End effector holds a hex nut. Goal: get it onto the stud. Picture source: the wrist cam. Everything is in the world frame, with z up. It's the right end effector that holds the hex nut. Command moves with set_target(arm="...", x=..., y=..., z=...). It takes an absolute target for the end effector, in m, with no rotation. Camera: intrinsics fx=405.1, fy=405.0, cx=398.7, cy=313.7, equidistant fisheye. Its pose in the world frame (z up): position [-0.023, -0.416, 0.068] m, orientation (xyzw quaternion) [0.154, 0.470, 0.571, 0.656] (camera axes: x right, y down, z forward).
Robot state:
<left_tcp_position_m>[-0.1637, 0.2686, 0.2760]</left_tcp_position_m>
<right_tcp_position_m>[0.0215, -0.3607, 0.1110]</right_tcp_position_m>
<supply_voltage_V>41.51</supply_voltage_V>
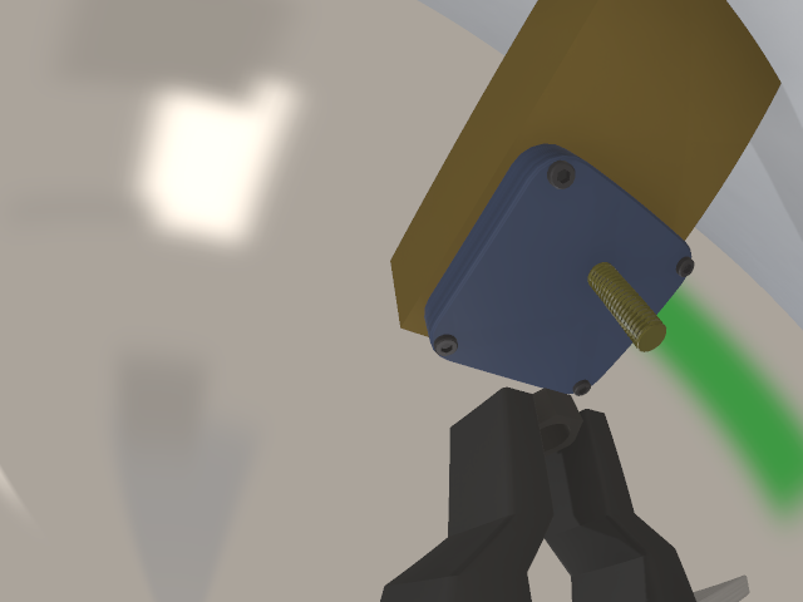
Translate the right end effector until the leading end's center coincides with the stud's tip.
set_target(arm="right", x=0.0254, y=-0.3435, z=0.0880)

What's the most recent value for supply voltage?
41.51 V
